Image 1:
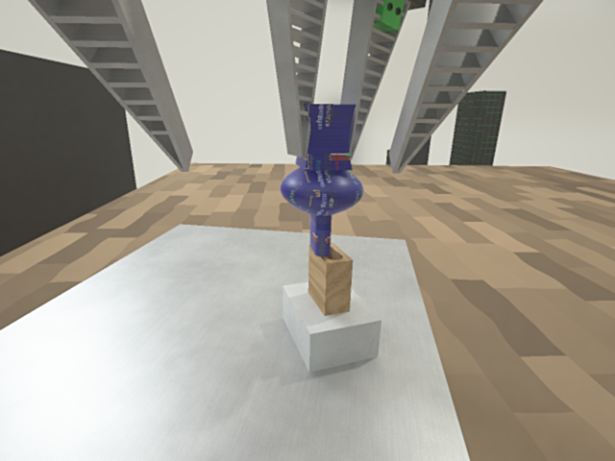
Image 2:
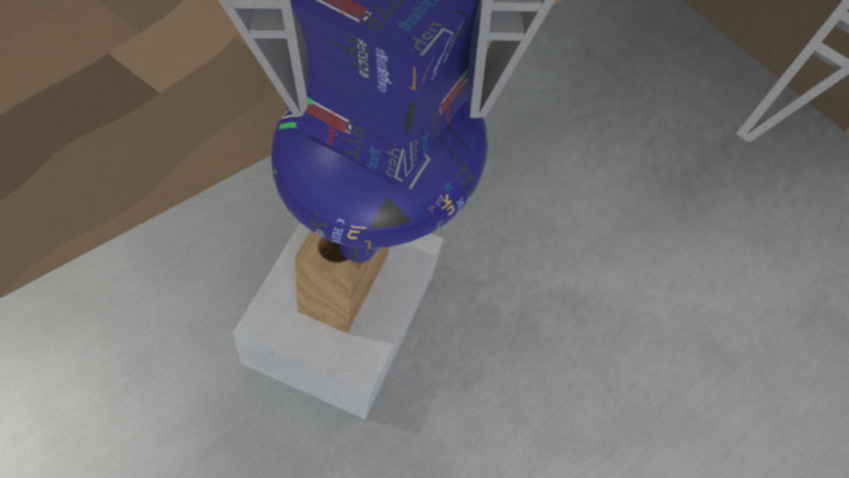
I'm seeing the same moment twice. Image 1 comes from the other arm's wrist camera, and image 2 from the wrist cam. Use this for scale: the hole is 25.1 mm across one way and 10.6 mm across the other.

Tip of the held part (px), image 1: (319, 249)
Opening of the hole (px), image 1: (329, 252)
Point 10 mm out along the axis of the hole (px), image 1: (330, 237)
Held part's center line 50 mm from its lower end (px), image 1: (321, 173)
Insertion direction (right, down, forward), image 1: [-0.02, 0.95, 0.32]
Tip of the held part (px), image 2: (371, 230)
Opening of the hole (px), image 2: (348, 226)
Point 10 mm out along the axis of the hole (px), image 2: (349, 207)
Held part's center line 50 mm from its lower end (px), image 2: (385, 120)
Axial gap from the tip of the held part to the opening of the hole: 2.6 mm
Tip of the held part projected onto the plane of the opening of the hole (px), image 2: (371, 235)
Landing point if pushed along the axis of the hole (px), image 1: (319, 253)
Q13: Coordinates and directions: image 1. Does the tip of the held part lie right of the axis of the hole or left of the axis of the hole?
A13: Left
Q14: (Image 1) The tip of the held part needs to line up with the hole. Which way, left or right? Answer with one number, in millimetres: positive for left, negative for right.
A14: -6.7
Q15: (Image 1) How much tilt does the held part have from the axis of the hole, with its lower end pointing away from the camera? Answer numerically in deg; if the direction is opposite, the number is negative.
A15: 0
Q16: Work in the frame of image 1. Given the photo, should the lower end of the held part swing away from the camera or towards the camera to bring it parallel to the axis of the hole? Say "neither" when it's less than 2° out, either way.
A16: neither
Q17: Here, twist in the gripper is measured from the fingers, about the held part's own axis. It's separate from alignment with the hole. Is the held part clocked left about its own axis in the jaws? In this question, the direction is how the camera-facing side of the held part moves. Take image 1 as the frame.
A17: Yes
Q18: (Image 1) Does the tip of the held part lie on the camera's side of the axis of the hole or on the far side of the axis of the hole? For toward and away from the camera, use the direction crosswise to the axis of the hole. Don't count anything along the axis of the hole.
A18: Camera's side
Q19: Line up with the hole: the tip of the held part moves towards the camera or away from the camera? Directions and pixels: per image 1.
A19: Away
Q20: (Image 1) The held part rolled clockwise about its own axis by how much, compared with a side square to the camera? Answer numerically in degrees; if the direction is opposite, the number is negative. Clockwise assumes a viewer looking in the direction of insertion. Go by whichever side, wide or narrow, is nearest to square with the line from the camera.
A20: -14
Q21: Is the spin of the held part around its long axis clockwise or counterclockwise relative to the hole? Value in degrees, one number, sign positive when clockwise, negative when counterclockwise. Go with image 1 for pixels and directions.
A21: 7
